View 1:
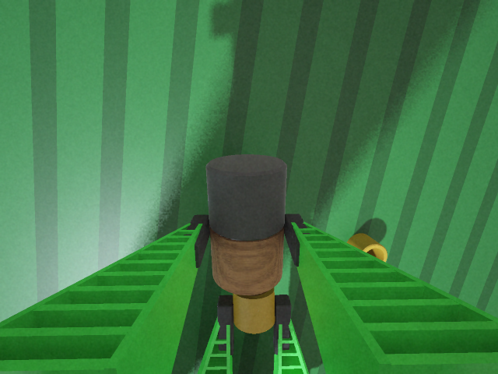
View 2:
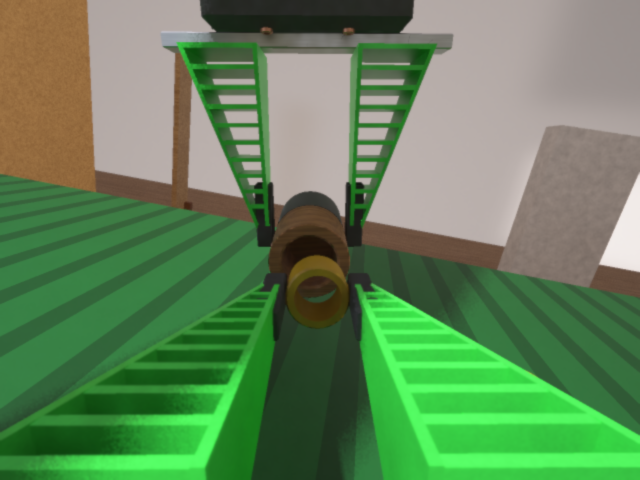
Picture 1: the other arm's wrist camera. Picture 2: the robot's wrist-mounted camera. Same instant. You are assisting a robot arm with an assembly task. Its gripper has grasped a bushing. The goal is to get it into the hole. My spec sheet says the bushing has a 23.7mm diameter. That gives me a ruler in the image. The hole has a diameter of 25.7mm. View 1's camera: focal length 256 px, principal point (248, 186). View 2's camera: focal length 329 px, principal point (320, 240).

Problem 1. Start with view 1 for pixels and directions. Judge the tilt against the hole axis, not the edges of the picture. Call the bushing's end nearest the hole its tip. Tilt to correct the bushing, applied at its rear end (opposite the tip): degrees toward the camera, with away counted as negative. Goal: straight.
-13°

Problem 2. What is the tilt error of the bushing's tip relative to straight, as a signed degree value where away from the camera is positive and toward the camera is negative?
+13°

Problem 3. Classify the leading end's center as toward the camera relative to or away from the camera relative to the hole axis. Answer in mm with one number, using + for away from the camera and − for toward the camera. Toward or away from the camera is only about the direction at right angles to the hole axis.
3
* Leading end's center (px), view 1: (253, 288)
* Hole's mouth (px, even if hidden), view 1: (247, 270)
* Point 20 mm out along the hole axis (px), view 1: (247, 300)
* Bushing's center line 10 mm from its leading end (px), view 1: (253, 304)
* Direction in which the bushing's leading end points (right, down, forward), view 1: [-0.03, -0.99, -0.10]
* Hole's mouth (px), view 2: (309, 263)
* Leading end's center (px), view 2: (316, 283)
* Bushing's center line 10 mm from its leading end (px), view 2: (317, 290)
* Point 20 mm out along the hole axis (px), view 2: (308, 285)
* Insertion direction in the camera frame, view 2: [-0.02, -0.38, 0.92]
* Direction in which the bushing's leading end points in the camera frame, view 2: [-0.03, -0.16, 0.99]
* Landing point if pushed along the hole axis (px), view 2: (316, 268)
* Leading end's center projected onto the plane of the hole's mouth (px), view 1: (253, 267)

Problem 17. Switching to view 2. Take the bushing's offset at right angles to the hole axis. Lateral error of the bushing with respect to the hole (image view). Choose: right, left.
Right

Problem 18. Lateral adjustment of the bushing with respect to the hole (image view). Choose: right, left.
Left

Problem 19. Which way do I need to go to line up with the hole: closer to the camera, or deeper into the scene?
Closer to the camera.

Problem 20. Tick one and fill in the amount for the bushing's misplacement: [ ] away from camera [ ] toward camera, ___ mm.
Away from camera, 3 mm
